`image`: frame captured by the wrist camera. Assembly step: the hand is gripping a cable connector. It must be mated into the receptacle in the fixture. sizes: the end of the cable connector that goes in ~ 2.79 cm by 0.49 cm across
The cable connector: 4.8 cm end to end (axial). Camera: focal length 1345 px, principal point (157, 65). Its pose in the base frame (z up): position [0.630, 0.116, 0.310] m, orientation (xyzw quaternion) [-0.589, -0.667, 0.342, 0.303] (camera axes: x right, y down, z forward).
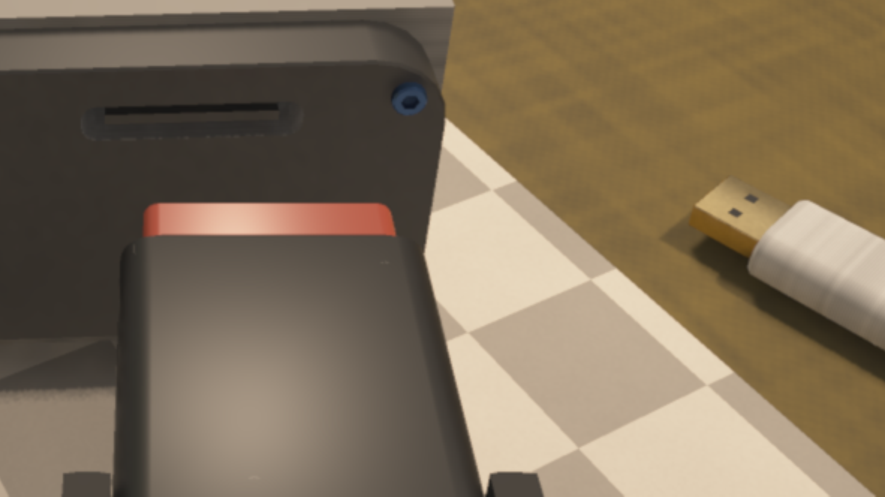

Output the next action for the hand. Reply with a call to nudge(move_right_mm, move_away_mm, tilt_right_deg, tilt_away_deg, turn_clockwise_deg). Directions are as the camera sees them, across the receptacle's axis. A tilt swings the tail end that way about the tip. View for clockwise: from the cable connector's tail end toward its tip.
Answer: nudge(-7.2, 2.0, 2, 3, 0)
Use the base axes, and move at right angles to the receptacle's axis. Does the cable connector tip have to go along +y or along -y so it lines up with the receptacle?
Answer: -y
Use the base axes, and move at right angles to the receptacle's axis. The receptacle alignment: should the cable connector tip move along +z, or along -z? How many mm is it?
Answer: -z, 3 mm
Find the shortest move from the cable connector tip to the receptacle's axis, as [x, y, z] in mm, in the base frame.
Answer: [1.2, -6.7, -3.0]
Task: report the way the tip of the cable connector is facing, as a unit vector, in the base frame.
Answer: [-0.99, -0.12, -0.04]
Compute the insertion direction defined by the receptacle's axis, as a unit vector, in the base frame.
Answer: [-0.99, -0.17, 0.00]
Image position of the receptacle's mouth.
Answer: (192, 121)
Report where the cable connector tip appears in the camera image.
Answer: (266, 218)
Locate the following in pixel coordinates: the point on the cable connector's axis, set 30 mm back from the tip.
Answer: (288, 424)
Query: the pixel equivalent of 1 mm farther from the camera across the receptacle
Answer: 6.2
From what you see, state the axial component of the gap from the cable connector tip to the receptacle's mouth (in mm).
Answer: 22 mm
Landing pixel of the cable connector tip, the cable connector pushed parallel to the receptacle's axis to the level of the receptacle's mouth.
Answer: (246, 101)
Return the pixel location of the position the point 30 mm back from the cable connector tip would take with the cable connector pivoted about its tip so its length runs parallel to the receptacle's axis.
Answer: (302, 431)
